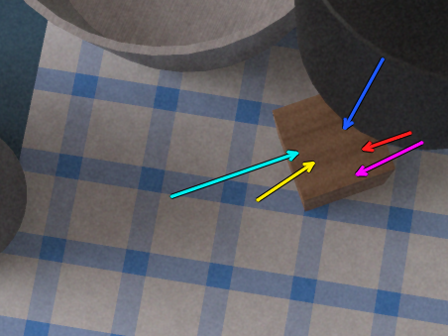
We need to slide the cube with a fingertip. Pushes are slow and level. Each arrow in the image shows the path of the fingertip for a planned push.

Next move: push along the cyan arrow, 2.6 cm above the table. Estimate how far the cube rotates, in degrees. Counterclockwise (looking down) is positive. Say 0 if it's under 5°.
0
